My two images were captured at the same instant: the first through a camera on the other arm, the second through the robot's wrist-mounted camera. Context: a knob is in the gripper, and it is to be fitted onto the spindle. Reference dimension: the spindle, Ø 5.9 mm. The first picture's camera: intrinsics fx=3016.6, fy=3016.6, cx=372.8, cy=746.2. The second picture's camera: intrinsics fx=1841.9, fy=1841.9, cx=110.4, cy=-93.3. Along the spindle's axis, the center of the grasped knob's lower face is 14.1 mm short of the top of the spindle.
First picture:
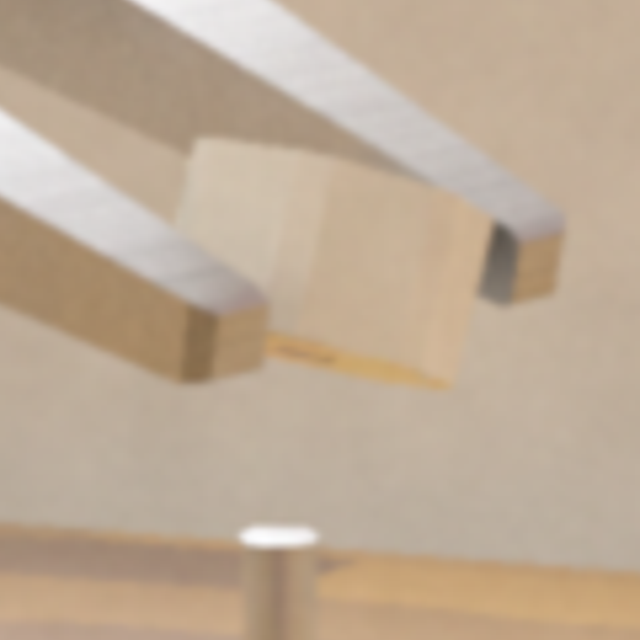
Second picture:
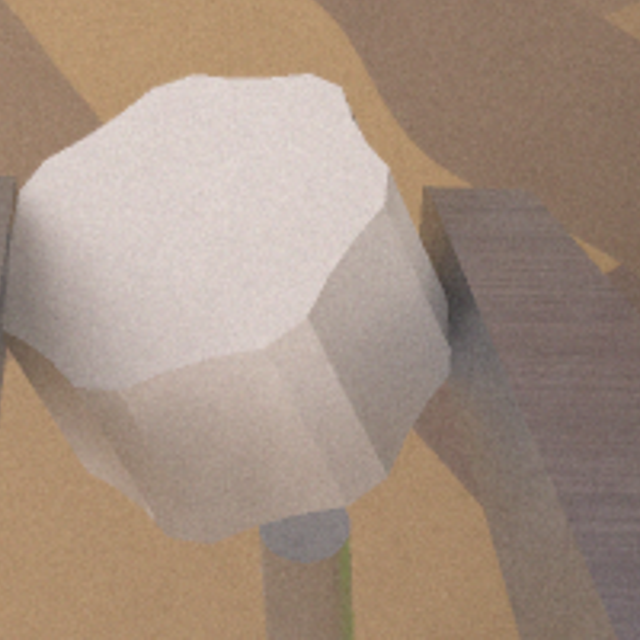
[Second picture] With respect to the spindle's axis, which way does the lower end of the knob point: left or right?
right
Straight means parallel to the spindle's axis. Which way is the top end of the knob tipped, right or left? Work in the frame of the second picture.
It's tipped left.
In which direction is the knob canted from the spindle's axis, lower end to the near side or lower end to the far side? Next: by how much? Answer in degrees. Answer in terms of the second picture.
far side, 1°
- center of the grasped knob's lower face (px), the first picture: (300, 353)
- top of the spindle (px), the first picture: (279, 536)
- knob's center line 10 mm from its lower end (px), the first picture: (329, 226)
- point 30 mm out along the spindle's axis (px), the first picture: (279, 143)
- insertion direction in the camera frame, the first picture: [-0.01, 0.97, 0.26]
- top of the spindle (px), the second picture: (304, 523)
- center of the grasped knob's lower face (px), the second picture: (264, 370)
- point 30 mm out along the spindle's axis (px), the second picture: (286, 169)
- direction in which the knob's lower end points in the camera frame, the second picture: [0.39, 0.77, 0.51]
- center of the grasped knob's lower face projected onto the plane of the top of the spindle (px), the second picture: (273, 523)
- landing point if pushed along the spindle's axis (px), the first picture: (300, 533)
